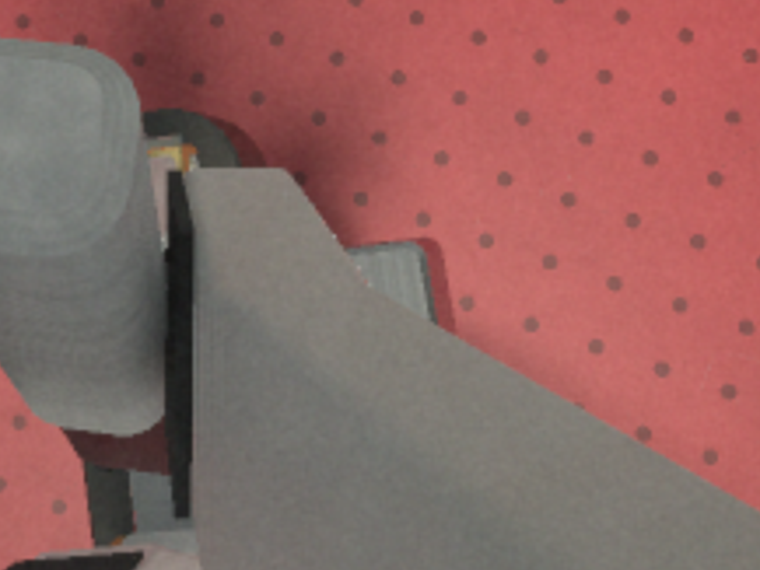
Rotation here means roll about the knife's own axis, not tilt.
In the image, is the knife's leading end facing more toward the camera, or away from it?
Away
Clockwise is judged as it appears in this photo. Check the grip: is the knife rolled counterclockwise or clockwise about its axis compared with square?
Clockwise
